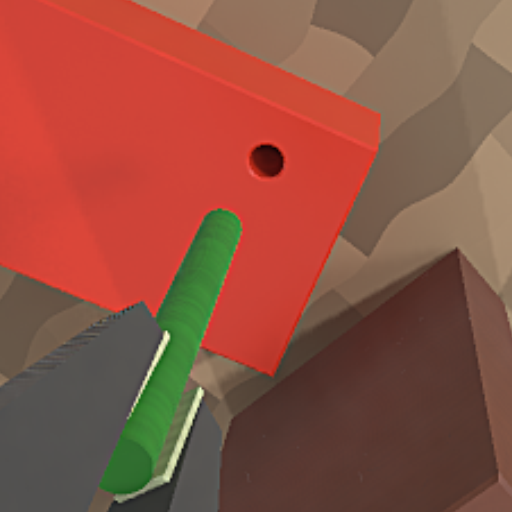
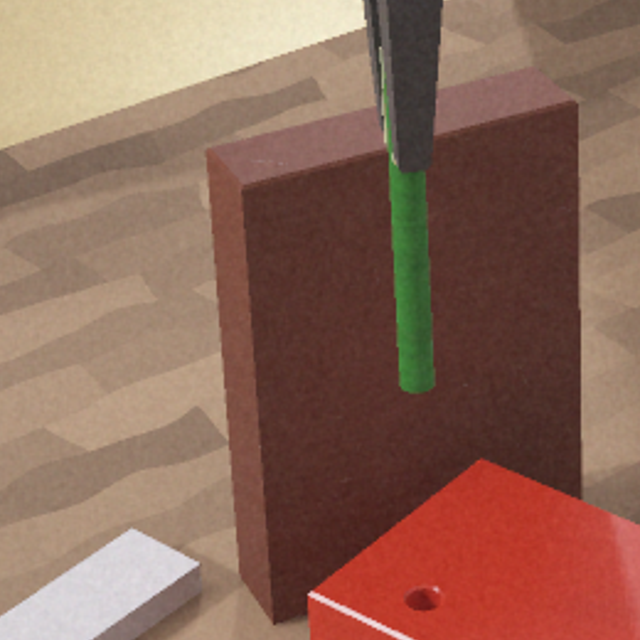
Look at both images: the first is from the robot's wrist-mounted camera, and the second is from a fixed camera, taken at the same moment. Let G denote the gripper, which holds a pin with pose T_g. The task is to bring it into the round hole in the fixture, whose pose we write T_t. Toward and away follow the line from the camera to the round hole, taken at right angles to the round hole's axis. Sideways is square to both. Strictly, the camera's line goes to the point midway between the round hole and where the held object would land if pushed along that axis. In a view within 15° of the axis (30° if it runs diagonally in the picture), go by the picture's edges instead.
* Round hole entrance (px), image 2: (424, 597)
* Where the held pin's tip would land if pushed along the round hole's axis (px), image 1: (261, 153)
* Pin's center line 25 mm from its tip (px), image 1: (186, 310)
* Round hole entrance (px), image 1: (266, 162)
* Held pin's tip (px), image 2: (417, 383)
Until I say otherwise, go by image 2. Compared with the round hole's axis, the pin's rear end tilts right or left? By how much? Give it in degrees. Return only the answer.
0 degrees
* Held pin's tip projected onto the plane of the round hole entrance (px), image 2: (426, 604)
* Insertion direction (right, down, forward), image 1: [0.00, -0.32, 0.95]
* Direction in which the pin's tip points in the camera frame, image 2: [0.04, 0.91, 0.42]
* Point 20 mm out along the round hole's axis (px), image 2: (419, 490)
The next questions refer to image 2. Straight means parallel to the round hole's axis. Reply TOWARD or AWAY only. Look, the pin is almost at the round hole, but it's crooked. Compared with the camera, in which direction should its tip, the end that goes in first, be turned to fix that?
AWAY
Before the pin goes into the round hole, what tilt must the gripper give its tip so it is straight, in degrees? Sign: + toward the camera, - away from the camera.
-2°
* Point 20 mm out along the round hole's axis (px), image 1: (249, 195)
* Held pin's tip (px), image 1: (221, 228)
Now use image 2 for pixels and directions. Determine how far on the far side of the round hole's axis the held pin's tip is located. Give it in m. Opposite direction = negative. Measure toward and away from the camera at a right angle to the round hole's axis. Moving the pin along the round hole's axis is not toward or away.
-0.0016
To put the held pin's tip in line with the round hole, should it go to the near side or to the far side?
Far side
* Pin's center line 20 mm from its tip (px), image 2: (411, 263)
